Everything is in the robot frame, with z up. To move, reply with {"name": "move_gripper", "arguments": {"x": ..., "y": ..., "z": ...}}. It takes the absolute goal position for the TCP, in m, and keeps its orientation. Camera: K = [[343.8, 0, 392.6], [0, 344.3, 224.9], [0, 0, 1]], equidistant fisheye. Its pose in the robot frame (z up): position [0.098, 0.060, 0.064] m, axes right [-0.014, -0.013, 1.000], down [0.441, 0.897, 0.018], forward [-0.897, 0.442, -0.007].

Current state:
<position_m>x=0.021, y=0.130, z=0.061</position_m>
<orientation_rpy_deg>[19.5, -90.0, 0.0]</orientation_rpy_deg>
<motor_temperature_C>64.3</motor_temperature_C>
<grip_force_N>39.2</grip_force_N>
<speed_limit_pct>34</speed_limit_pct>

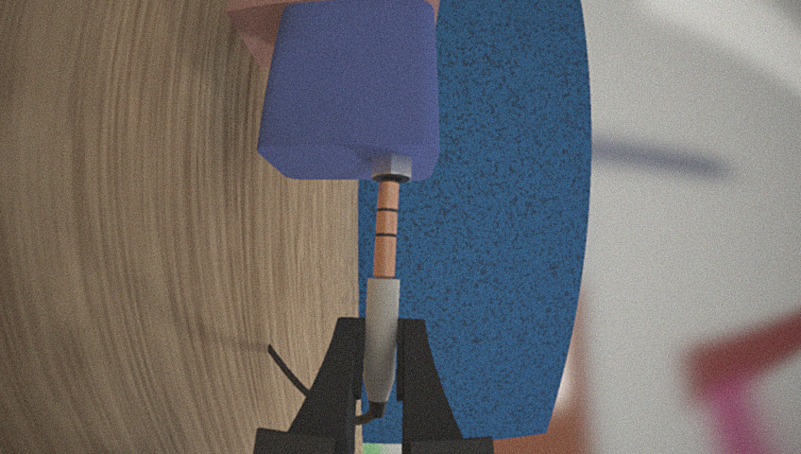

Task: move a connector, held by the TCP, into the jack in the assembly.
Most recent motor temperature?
64.3 C
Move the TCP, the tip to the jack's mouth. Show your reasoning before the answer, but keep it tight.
Now at x=0.021, y=0.130, z=0.061
Move by x=-0.001, y=0.000, z=0.001
x: 0.021 - 0.001 = 0.020
y: 0.130 + 0.000 = 0.130
z: 0.061 + 0.001 = 0.062
Final answer: {"name": "move_gripper", "arguments": {"x": 0.020, "y": 0.130, "z": 0.062}}
